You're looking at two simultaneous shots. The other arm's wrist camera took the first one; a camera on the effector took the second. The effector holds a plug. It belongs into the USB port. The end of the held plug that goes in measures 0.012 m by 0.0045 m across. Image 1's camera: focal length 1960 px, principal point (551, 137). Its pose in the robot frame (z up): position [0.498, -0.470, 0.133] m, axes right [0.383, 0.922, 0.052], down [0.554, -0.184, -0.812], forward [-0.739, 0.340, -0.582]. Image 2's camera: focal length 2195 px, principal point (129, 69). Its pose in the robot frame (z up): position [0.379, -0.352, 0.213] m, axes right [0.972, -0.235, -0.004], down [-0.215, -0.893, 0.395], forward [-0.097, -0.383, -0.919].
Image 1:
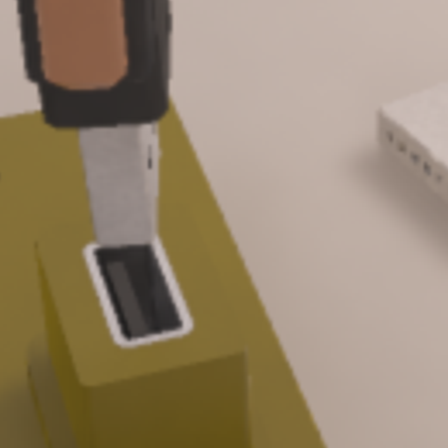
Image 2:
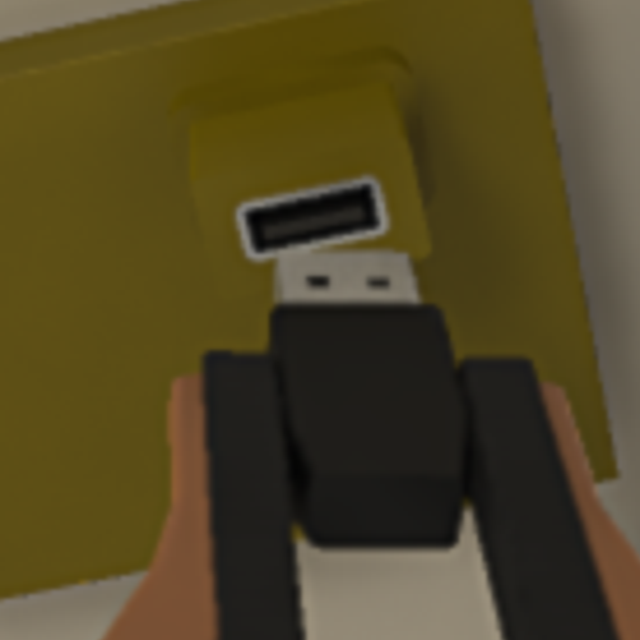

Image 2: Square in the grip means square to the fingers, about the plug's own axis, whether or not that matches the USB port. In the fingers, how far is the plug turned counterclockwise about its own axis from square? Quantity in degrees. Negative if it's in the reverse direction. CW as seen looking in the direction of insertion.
0

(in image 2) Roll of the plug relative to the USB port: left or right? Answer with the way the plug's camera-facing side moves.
Right

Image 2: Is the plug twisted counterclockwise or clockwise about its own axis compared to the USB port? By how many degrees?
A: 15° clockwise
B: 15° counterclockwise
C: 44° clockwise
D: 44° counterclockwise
A

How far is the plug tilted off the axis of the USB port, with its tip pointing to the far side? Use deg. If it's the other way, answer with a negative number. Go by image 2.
-2

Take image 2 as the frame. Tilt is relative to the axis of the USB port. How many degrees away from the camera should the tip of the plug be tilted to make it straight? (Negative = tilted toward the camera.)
2°

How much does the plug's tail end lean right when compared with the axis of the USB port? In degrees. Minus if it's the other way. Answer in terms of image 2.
0

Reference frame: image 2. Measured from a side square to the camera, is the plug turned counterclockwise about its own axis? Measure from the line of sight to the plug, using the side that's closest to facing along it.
No
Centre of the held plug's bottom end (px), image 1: (128, 198)
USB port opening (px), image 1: (137, 288)
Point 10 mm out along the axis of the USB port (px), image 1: (128, 191)
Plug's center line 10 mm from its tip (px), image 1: (113, 94)
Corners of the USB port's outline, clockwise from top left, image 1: (91, 249), (149, 237), (184, 328), (124, 342)
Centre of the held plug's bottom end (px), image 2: (340, 271)
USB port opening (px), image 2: (312, 219)
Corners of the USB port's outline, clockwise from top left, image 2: (242, 210), (371, 183), (381, 227), (253, 254)
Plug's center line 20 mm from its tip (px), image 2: (363, 395)
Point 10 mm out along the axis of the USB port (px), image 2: (320, 269)
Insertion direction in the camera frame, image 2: [0.00, -0.39, 0.92]
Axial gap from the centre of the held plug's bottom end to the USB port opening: 10.6 mm
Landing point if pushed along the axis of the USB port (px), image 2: (331, 218)
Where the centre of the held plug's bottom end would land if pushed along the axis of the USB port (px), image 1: (138, 302)

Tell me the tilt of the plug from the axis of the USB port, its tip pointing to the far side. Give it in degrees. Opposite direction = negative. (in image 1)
1

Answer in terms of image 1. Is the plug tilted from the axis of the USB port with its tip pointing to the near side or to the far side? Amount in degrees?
1° to the far side

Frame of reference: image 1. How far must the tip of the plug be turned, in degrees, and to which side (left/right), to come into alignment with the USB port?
2 degrees, left

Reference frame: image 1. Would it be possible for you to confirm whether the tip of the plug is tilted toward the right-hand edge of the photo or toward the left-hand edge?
It is tilted toward the right-hand edge.
